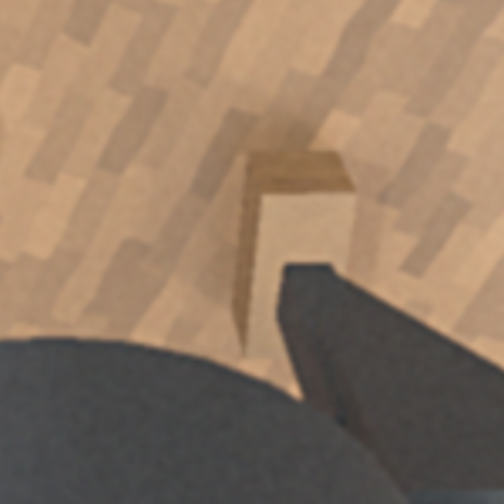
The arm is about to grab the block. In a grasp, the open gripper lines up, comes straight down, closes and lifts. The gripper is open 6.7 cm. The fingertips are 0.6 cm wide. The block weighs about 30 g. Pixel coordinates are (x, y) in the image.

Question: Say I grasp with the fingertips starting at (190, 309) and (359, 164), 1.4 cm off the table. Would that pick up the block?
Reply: Yes.
